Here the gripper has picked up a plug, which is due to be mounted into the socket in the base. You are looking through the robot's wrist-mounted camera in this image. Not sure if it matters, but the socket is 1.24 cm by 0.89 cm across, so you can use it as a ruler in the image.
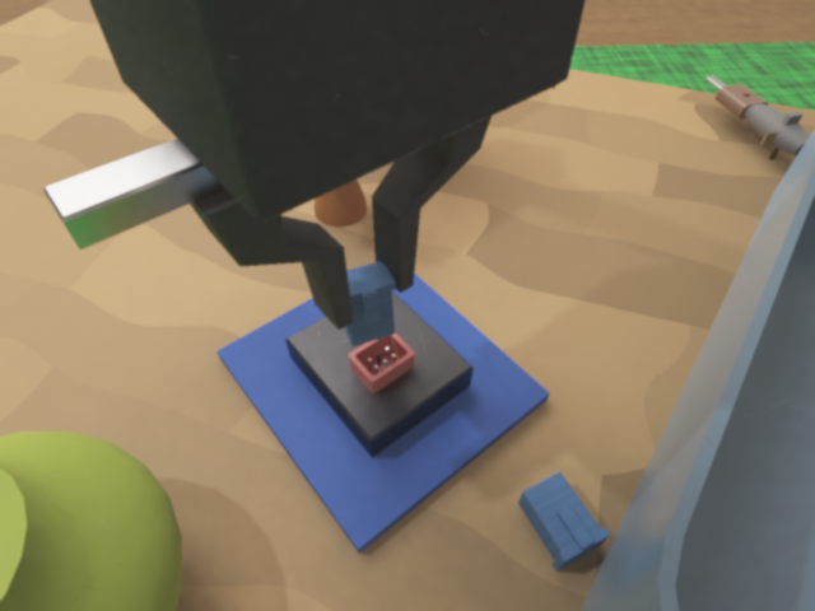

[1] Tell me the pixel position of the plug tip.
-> (369,330)
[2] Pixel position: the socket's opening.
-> (381,354)
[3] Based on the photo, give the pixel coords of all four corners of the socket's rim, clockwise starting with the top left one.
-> (353,355), (389,332), (409,352), (373,376)
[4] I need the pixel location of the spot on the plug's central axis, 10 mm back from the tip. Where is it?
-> (365,303)
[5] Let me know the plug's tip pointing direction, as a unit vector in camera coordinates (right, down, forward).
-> [0.04, 0.70, 0.71]
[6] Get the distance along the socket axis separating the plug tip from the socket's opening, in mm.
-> 10
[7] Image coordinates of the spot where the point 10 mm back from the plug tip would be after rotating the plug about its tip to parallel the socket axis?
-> (367,305)
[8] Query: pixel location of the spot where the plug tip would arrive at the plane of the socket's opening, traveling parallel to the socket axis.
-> (370,351)
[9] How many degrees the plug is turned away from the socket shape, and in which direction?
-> 18° clockwise
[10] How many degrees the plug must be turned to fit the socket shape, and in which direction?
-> 18° counterclockwise
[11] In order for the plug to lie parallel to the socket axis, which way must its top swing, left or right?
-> right
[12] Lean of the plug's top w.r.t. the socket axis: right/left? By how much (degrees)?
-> 2° left
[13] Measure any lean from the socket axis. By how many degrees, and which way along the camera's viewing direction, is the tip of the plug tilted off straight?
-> 4° toward the camera
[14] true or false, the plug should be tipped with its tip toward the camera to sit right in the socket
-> false
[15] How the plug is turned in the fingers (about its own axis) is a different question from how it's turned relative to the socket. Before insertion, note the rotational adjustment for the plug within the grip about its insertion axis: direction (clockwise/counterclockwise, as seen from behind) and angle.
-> Counterclockwise, 18°
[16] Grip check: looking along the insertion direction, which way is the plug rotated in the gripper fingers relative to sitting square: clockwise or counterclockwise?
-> Clockwise
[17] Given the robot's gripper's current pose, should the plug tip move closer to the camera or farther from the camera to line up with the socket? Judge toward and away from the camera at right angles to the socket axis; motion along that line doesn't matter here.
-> closer
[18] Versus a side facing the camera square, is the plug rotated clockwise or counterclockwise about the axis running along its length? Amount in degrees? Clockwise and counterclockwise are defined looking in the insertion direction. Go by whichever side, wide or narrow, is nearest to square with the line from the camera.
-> 12° counterclockwise
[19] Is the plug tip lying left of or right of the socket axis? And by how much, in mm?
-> 3 mm left
